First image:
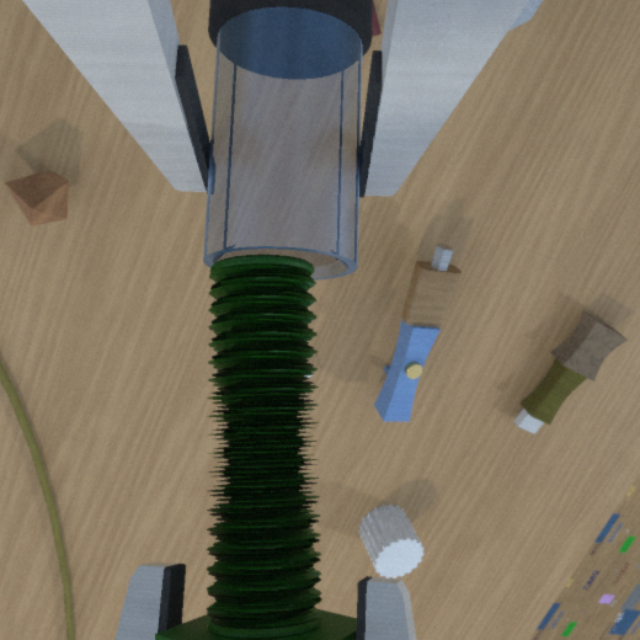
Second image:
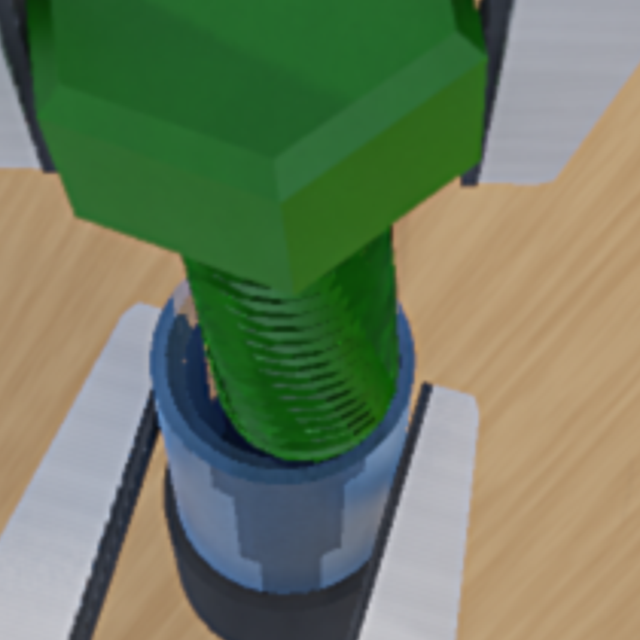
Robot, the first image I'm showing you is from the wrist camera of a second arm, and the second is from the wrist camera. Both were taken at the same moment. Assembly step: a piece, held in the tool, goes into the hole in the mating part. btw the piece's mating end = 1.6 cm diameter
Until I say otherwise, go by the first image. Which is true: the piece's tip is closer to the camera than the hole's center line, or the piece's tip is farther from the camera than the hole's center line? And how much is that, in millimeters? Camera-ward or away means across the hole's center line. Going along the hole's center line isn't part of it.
closer, 1.1 mm
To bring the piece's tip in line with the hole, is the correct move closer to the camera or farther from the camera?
farther
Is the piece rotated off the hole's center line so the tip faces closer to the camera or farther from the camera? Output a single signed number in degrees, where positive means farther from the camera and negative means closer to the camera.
1
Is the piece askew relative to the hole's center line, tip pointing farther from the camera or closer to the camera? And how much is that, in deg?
farther, 1°
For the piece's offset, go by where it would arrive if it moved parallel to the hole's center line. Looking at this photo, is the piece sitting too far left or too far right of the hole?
It's sitting too far left.
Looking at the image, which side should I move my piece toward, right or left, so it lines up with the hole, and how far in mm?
Right, 2.7 mm
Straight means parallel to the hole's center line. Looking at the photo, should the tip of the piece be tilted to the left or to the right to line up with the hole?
To the right.
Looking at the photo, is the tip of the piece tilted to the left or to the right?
To the left.
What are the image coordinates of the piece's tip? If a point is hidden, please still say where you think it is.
(262, 266)
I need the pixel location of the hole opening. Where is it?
(280, 265)
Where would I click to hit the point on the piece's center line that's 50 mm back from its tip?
(264, 628)
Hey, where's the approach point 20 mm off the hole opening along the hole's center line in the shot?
(275, 400)
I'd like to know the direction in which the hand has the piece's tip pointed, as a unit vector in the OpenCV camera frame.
[-0.03, -0.98, 0.22]
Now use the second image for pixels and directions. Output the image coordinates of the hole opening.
(283, 358)
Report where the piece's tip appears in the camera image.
(308, 377)
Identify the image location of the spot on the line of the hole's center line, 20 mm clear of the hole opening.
(280, 262)
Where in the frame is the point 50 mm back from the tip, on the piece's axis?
(264, 85)
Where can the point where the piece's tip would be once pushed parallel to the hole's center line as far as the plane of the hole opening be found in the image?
(308, 379)
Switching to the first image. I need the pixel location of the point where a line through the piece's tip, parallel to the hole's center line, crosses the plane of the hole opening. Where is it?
(262, 262)
